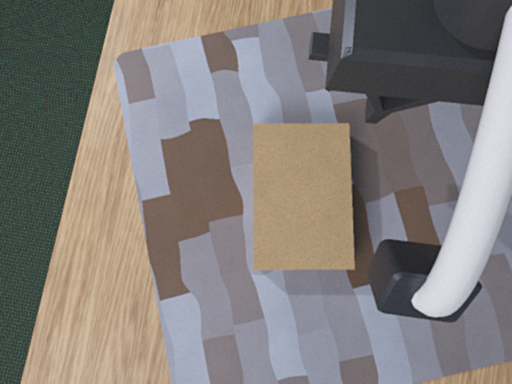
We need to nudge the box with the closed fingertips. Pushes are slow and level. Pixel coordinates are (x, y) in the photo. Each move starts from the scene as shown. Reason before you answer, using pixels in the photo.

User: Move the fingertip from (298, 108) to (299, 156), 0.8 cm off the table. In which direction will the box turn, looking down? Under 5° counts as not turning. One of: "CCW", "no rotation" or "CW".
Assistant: Center of mass: (300, 195)
The line of the push goes through the center of mass.
That leaves almost no lever to turn it.
Answer: no rotation

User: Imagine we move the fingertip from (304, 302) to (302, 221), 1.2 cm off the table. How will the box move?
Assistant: Center of mass: (300, 195)
Looking along the push, its line passes 0.1 cm right of the center of mass.
That leaves almost no lever to turn it.
Answer: It slides along with almost no turn.
